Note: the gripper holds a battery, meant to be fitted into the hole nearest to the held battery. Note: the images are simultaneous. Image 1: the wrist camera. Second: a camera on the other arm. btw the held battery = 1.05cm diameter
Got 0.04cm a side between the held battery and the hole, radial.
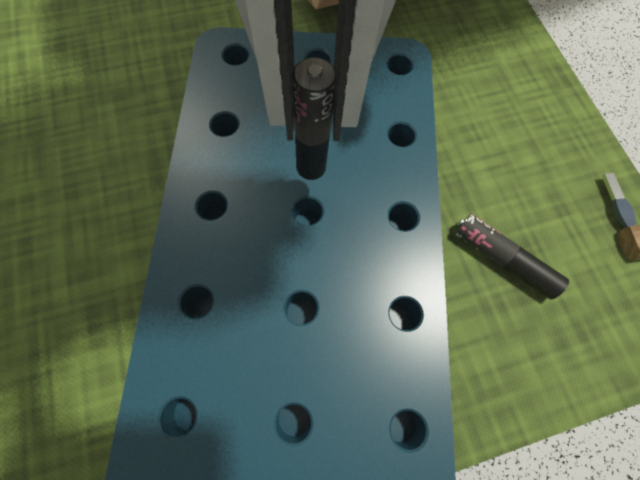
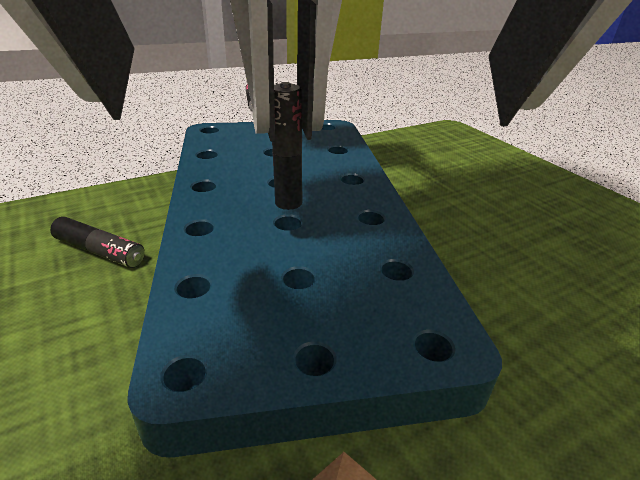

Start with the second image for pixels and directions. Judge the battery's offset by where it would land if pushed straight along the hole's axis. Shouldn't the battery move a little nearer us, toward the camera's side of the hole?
No
